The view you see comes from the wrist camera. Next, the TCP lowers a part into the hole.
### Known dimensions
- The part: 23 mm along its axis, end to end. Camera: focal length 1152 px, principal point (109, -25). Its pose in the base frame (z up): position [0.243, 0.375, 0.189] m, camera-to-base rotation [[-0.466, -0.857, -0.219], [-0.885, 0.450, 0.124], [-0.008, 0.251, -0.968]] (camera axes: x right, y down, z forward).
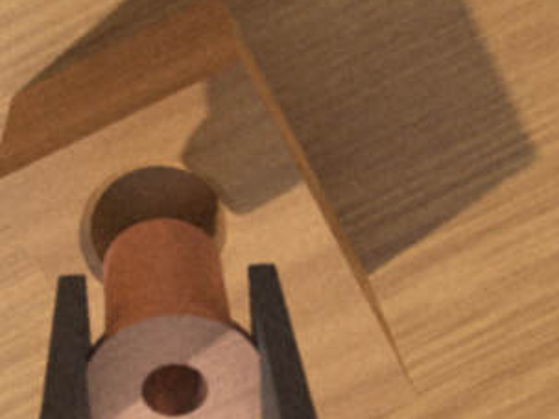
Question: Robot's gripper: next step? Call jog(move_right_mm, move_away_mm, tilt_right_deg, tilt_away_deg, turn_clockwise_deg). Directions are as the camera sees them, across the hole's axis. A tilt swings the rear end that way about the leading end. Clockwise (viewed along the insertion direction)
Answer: jog(-0.1, 2.0, -1, -8, 0)
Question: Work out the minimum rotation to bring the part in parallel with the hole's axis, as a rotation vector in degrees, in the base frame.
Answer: [2, 8, 0]
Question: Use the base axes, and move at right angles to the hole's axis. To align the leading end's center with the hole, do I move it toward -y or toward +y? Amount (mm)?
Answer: +y, 0.9 mm
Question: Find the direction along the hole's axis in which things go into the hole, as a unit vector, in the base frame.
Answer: [0.00, 0.00, -1.00]
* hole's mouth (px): (159, 234)
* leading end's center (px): (162, 268)
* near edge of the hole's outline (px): (154, 170)
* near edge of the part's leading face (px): (158, 219)
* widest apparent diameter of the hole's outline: 138 px
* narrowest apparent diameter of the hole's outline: 125 px
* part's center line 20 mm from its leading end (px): (173, 373)
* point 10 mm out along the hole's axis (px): (161, 268)
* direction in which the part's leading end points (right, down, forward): [-0.02, -0.38, 0.93]
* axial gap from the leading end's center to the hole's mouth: 13.8 mm
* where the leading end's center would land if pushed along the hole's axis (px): (158, 221)
